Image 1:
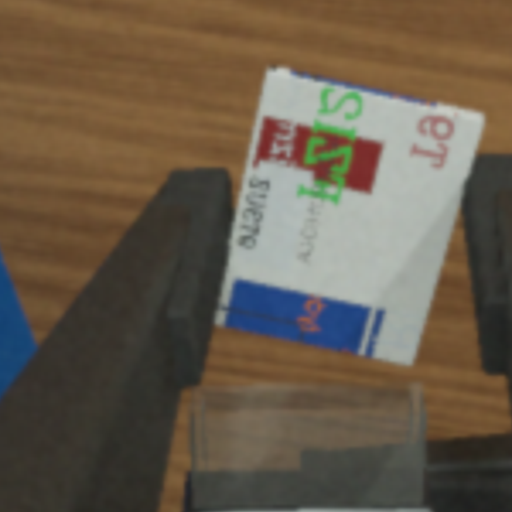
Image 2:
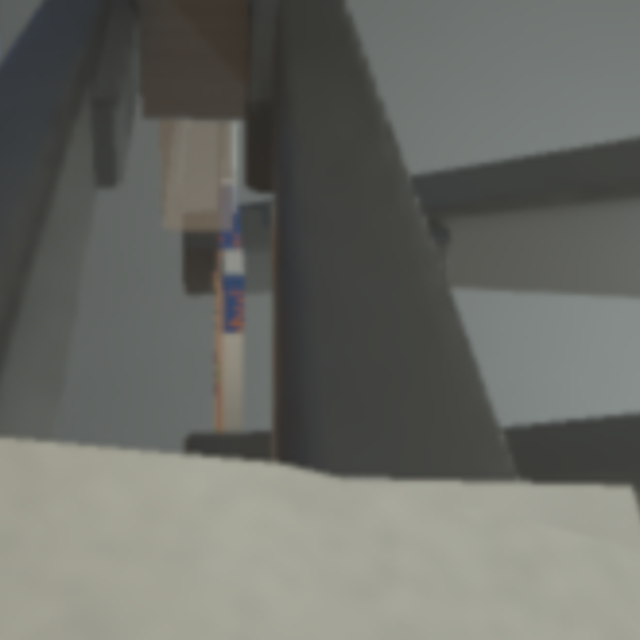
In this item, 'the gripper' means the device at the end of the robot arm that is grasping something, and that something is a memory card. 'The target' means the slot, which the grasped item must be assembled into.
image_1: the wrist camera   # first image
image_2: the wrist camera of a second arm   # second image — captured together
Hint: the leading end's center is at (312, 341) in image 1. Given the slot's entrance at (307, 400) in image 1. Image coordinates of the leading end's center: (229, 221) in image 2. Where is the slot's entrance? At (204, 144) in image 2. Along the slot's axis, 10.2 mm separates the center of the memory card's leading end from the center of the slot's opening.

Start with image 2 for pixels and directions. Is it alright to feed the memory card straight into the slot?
Not yet. Swing the memory card's rear end 12.3° away from the viewer, pivoting on its leading end. Twist it 3.9° anticlockwise, as seen from its rear end. Shift the memory card 3 mm to the left and 1 mm away from the viewer. Then slide it straight in.

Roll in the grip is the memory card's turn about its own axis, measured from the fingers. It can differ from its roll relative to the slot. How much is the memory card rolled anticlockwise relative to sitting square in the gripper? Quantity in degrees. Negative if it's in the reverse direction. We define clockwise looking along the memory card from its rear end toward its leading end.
0.3
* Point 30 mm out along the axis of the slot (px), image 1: (307, 179)
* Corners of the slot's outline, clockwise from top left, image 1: (203, 392), (410, 389), (413, 408), (201, 410)
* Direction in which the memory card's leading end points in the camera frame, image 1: [-0.22, 0.89, 0.40]
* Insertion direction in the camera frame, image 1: [-0.01, 0.90, 0.43]
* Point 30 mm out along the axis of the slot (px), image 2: (207, 349)
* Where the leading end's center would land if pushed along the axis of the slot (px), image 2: (229, 147)
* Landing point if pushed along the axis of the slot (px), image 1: (312, 412)
